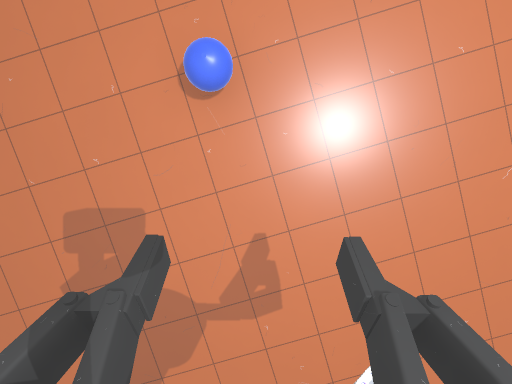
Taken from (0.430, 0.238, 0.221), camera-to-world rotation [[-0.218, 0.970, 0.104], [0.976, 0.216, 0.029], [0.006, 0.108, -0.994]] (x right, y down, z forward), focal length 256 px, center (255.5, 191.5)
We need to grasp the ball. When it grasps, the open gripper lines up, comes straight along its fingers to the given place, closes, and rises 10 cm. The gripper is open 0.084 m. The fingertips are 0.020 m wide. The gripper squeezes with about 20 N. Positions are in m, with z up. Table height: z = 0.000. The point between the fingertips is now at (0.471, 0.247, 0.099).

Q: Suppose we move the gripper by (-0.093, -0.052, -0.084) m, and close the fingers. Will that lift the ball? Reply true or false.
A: true
